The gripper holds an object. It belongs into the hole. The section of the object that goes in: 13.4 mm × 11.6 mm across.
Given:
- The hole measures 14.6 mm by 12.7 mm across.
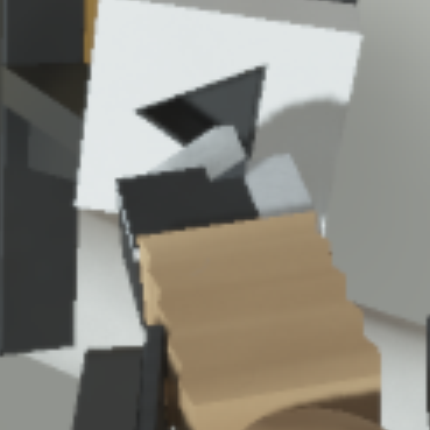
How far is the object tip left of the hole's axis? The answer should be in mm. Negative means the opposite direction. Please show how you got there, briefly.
Tip at (192, 167), hole at (215, 122)
Gap along the axis ≈ 11.7 mm
Pushed straight in, it lands at (197, 120)
Its miss has a component of 17.8 px left
Scale that way ≈ 8.99 px/mm
Offset = 17.8 / 8.99 = 2.0 mm
=> 2.0

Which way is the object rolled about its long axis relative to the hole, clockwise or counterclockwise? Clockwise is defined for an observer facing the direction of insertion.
Counterclockwise

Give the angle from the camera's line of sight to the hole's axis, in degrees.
25°

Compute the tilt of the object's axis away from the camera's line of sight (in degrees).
31°

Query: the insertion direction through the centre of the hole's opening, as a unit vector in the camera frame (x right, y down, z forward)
[-0.03, -0.47, 0.88]

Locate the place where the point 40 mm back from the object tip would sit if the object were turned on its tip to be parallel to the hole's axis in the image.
(171, 381)
